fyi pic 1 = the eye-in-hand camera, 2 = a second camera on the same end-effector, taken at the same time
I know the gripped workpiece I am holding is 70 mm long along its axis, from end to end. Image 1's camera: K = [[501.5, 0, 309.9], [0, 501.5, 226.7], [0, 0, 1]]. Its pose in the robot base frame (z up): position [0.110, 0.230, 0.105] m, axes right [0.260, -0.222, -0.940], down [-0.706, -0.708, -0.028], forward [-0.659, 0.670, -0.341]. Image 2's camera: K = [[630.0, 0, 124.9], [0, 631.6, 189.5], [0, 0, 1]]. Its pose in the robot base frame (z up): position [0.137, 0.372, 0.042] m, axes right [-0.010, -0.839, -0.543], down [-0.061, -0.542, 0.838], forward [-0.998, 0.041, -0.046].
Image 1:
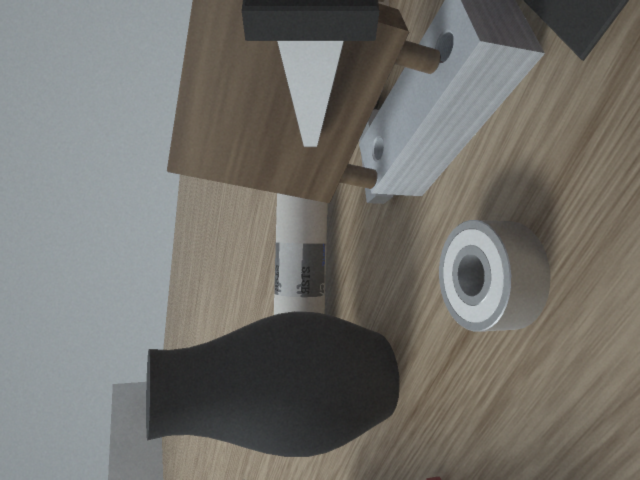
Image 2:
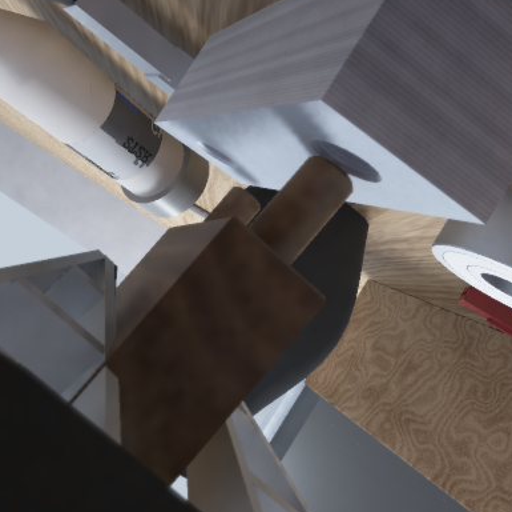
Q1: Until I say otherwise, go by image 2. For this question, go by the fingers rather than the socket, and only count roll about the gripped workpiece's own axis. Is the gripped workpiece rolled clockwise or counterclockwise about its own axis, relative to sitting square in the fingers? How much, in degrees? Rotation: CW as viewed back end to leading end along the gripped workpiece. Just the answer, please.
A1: 12° counterclockwise
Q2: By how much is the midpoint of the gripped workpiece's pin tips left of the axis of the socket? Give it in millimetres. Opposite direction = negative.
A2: -4.4
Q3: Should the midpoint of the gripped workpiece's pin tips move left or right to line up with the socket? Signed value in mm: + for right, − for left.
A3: -4.4
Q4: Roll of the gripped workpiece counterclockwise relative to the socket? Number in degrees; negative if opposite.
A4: 12
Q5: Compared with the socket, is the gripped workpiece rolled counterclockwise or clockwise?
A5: counterclockwise
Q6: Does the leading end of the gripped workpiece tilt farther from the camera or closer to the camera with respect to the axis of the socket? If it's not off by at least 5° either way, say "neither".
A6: neither
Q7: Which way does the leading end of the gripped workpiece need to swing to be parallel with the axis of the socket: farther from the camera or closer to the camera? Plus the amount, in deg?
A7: 4° closer
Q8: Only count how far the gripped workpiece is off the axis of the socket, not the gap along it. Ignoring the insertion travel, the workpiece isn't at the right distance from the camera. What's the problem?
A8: It's too far from the camera.
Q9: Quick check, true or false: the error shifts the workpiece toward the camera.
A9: False
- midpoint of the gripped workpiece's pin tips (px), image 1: [401, 126]
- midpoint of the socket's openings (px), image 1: [407, 103]
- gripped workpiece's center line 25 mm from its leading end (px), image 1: [329, 108]
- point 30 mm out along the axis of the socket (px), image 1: [320, 92]
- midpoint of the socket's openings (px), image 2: [266, 157]
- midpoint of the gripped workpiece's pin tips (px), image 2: [281, 186]
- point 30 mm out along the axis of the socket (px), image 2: [162, 320]
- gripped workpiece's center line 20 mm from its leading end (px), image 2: [201, 278]
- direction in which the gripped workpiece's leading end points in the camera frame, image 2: [0.67, -0.74, 0.08]
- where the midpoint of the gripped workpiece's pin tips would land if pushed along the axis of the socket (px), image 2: [286, 178]
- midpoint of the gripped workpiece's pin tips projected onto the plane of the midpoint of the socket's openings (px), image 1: [406, 127]
